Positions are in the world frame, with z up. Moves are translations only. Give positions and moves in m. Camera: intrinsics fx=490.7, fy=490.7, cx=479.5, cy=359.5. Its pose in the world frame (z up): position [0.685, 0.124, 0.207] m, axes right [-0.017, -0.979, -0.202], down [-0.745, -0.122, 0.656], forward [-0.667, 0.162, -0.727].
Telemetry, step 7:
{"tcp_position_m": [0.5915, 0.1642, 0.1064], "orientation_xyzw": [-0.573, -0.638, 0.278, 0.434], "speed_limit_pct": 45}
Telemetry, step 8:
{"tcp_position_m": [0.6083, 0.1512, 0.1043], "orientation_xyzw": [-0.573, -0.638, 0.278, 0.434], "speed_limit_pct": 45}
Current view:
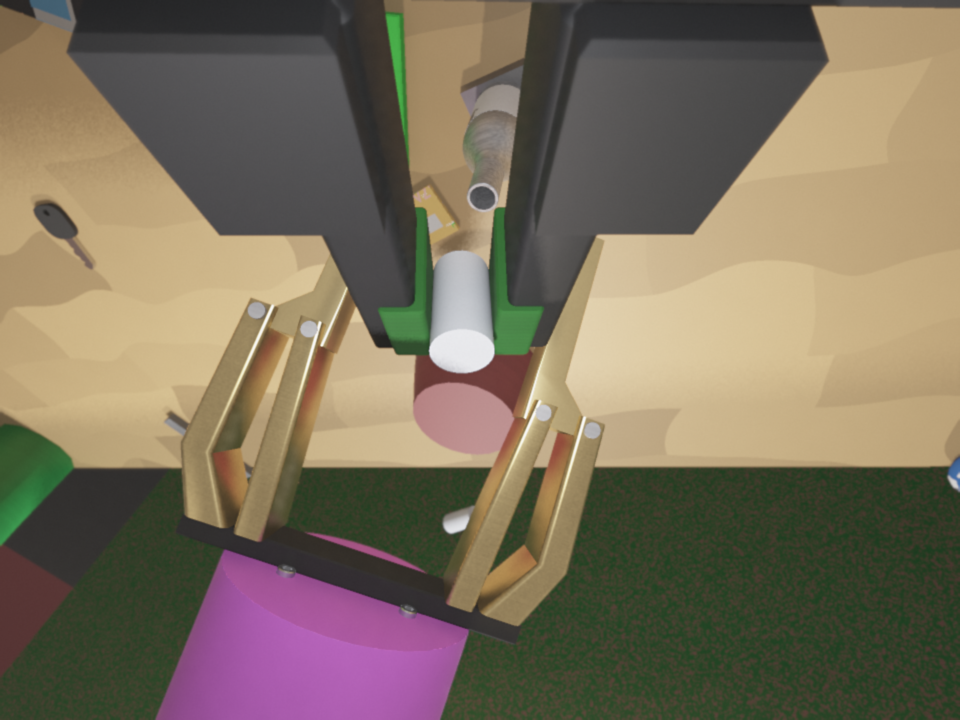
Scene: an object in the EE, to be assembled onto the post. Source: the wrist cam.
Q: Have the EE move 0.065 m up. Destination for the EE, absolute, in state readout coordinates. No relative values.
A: [0.6083, 0.1512, 0.1693]
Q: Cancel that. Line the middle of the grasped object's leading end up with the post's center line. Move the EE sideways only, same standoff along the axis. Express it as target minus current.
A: [0.0023, -0.0012, 0.0002]
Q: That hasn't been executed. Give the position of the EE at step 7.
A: [0.5915, 0.1642, 0.1064]
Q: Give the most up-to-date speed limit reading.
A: 45%
